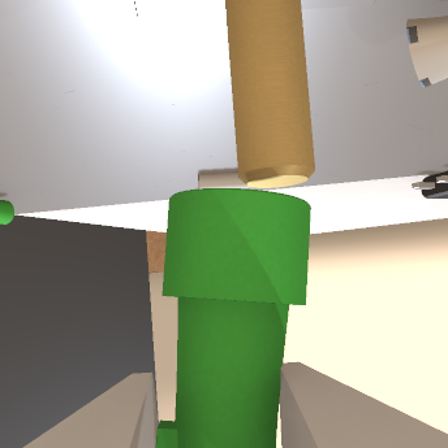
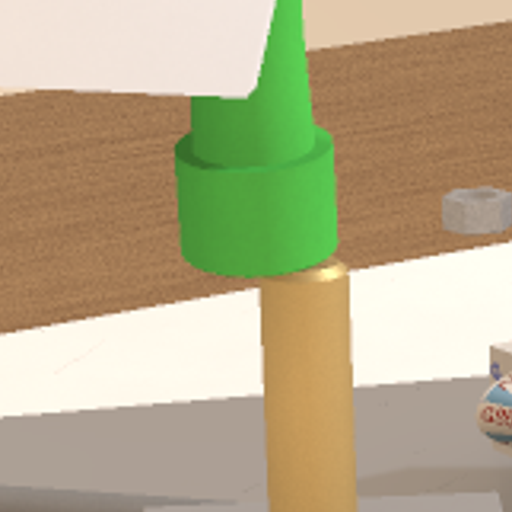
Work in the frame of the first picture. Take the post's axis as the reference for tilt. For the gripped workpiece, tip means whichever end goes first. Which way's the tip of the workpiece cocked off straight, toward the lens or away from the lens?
Away
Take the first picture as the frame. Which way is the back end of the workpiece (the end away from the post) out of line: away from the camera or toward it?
Toward it
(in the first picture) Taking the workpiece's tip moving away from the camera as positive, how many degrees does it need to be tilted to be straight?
-2°
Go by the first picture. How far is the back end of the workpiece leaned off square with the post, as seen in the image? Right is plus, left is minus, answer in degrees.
-8°
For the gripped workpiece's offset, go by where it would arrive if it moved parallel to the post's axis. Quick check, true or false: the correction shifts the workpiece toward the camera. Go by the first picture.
False
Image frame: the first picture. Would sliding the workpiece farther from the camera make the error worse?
No
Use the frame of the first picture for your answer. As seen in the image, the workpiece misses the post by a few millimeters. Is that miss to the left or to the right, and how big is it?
To the left, 6.0 mm
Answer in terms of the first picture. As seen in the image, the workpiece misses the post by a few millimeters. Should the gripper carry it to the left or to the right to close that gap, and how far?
To the right, 6.0 mm
